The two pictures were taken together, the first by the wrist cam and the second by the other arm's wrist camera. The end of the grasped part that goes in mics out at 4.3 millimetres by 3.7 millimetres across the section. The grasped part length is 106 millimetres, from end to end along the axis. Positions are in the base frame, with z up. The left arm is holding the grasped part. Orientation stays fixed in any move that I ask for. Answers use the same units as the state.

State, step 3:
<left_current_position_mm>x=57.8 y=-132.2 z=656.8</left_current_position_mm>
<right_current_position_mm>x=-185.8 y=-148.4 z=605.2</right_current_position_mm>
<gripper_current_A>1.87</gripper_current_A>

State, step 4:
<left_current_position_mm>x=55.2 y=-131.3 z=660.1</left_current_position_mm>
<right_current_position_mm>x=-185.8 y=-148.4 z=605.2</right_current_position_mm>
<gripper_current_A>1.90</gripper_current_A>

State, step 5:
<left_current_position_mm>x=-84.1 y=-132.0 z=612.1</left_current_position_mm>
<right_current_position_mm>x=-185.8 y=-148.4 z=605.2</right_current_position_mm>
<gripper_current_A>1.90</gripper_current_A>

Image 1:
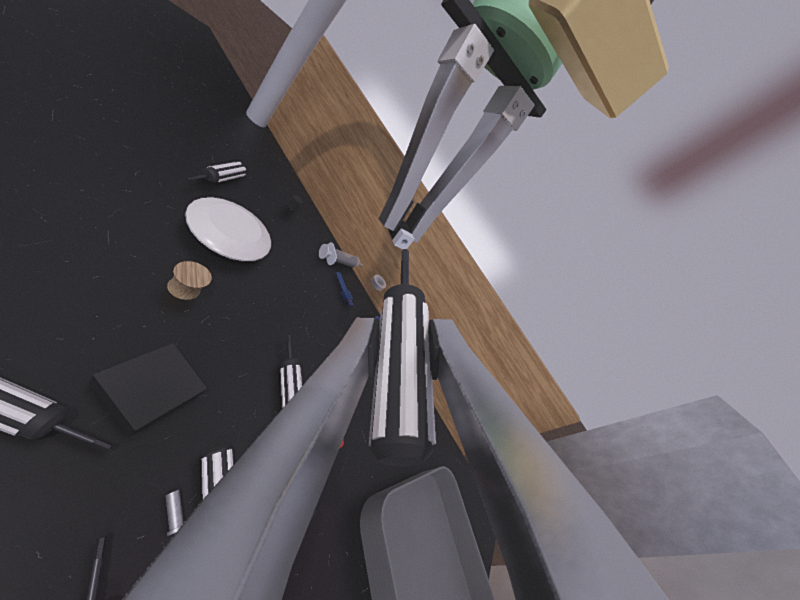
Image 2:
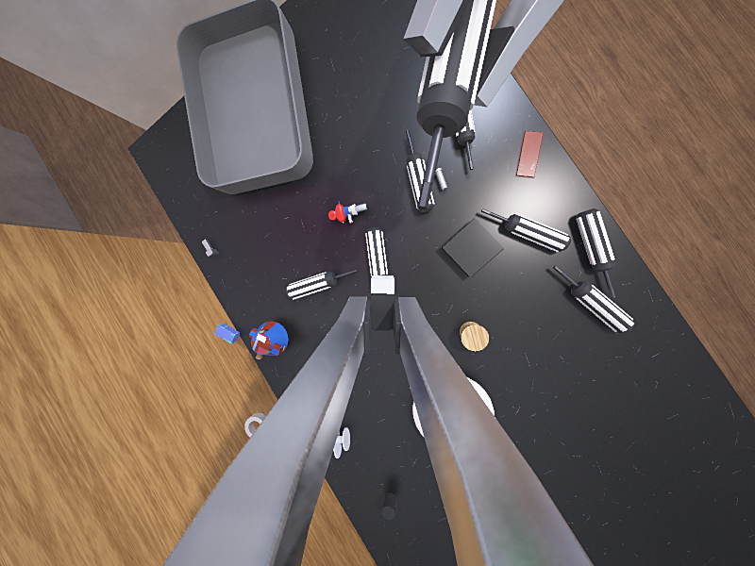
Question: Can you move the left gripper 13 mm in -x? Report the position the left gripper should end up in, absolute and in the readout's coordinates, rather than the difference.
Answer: x=-97.1 y=-132.0 z=612.1

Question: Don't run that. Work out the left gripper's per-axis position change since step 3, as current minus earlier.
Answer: x=-141.9 y=0.2 z=-44.7
